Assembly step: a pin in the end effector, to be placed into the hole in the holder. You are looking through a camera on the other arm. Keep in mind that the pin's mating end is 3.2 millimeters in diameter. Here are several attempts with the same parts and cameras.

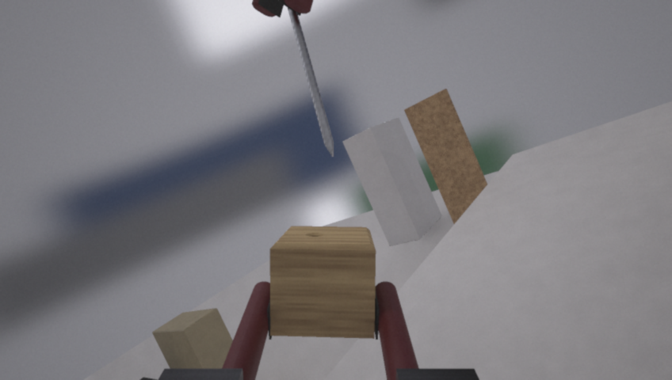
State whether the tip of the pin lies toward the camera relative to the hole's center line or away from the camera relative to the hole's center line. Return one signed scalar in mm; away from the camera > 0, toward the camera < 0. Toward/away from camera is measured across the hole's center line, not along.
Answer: 5
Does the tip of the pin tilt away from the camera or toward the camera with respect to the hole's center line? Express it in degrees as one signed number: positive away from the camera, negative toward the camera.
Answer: -20.0
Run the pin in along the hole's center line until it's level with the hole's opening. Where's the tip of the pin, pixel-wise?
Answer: x=332, y=232
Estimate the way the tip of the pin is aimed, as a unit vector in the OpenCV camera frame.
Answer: [0.25, 0.93, -0.25]

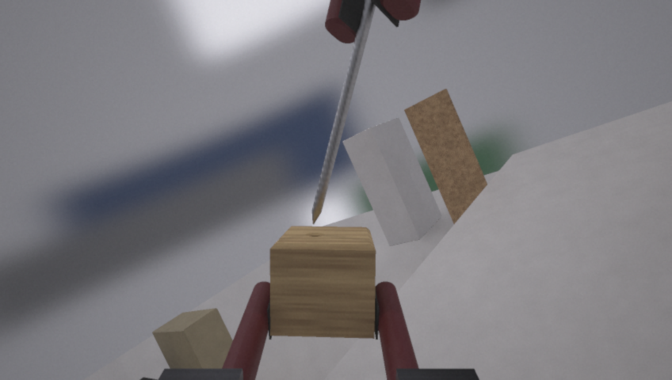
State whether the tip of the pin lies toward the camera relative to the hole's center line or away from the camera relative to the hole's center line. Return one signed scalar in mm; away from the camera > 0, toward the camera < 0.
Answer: 0
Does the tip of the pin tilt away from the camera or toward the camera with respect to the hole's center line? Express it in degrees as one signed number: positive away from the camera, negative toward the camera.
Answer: 17.7
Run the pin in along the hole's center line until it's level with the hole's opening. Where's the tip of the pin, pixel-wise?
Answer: x=313, y=234
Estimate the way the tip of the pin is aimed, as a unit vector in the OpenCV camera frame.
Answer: [-0.25, 0.90, 0.35]

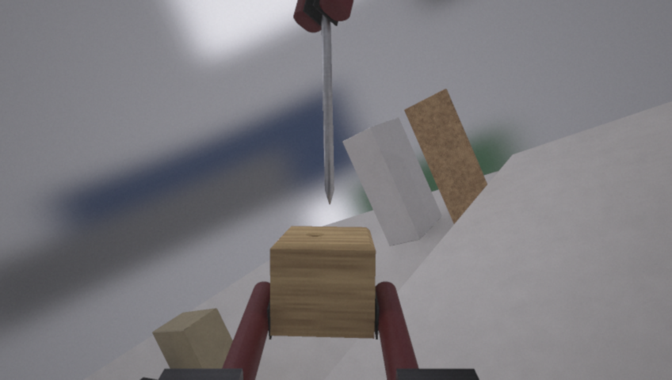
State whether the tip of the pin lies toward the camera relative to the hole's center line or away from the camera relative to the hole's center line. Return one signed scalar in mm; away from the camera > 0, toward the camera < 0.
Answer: 4
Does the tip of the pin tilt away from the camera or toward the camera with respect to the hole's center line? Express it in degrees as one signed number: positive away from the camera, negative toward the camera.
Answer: -1.0
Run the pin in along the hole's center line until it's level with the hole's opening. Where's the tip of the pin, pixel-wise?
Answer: x=329, y=232
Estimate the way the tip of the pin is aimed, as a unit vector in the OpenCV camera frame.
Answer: [0.02, 1.00, 0.06]

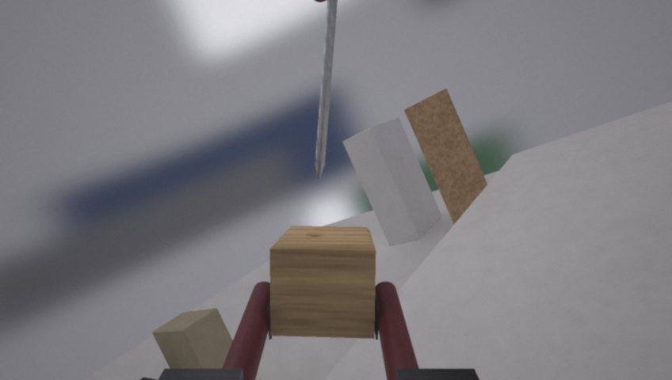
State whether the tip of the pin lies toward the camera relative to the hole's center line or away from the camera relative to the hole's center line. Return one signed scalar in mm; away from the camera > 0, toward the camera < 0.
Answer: 1
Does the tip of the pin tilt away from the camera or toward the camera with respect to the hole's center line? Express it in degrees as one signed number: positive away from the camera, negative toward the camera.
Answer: 0.2
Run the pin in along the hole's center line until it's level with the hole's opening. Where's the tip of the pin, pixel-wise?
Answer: x=318, y=233
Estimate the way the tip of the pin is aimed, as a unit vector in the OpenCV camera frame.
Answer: [-0.08, 0.99, 0.08]
